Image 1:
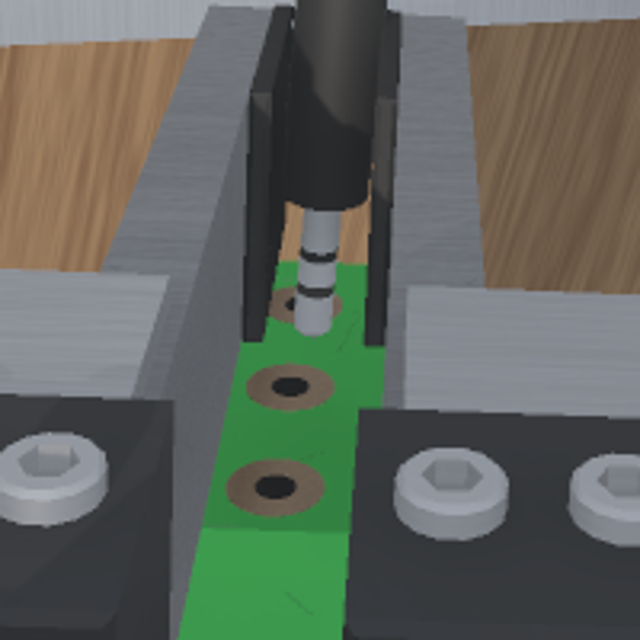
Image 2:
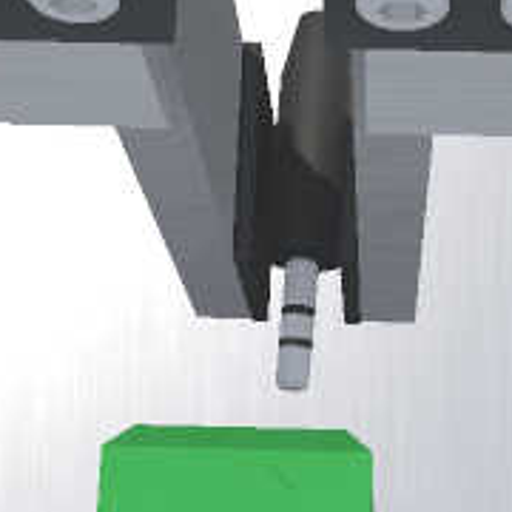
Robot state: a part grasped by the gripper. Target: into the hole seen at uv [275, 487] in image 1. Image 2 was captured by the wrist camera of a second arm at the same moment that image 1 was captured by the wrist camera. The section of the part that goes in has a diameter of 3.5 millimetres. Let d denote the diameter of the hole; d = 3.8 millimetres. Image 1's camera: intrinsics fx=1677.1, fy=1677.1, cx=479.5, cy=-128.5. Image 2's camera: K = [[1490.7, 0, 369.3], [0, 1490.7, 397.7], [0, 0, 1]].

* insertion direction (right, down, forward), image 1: [-0.06, 0.97, 0.22]
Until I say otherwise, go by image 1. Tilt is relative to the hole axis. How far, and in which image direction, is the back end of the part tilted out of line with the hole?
3° to the right
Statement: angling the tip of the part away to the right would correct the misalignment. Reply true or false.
true
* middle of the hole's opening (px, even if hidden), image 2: x=259, y=440
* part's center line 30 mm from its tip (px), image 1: x=339, y=27
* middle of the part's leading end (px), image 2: x=291, y=389
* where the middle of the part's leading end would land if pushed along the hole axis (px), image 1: x=308, y=407
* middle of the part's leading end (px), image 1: x=311, y=330
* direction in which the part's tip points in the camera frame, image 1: [-0.11, 0.97, 0.22]
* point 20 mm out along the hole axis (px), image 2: x=268, y=239
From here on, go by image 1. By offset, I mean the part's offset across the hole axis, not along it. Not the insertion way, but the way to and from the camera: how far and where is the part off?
12.9 mm too far from the camera
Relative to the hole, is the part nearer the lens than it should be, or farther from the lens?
Farther
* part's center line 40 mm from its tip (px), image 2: x=321, y=35
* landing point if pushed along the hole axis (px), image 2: x=288, y=465
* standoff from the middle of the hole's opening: 8.1 mm
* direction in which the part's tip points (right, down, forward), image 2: [-0.07, 0.97, -0.21]
